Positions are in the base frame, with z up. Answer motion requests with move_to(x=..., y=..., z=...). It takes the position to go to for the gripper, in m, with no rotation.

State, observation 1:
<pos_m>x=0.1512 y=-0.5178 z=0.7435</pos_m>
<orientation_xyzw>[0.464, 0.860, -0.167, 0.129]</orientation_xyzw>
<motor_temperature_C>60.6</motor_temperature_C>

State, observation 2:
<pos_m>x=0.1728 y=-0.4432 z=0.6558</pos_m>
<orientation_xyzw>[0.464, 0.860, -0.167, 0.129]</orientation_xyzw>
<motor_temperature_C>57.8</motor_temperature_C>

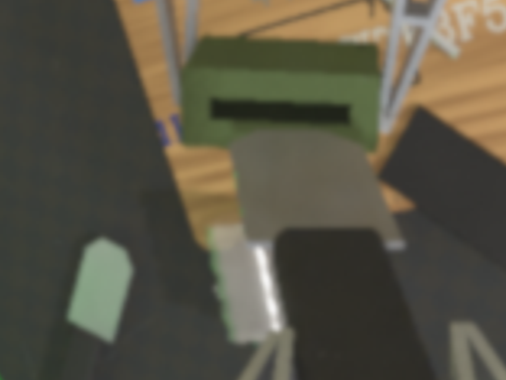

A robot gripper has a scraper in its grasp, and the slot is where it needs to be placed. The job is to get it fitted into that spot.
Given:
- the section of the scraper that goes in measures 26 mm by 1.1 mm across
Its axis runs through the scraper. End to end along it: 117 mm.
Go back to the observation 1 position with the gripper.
move_to(x=0.1512, y=-0.5178, z=0.7435)
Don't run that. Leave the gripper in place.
move_to(x=0.1728, y=-0.4432, z=0.6558)
